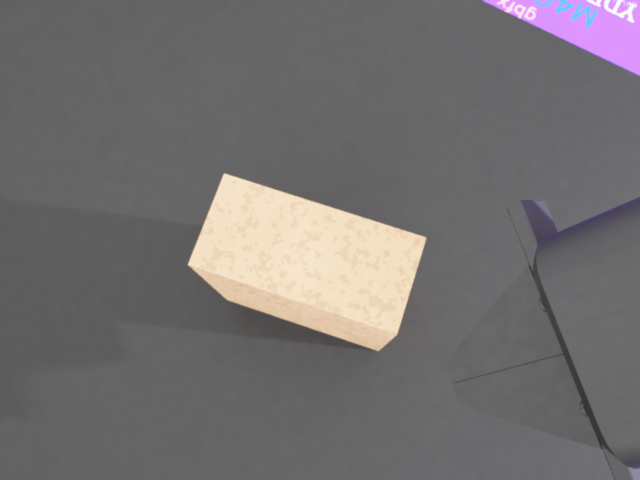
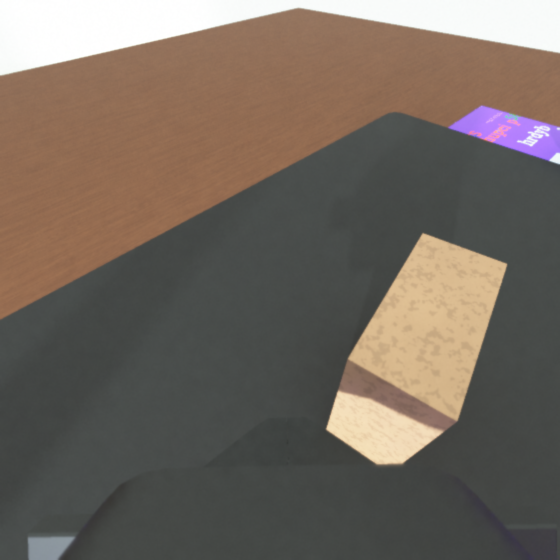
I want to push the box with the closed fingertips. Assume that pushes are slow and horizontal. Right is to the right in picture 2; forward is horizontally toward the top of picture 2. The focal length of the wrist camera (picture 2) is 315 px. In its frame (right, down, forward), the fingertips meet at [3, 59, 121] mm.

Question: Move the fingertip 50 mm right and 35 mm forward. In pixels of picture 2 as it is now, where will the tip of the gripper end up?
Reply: [396, 350]

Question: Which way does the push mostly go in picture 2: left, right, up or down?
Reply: right

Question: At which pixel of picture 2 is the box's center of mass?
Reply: [405, 356]

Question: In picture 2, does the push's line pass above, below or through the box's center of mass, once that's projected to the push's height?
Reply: Through it

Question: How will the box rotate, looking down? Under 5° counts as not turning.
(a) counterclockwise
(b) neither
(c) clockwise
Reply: b
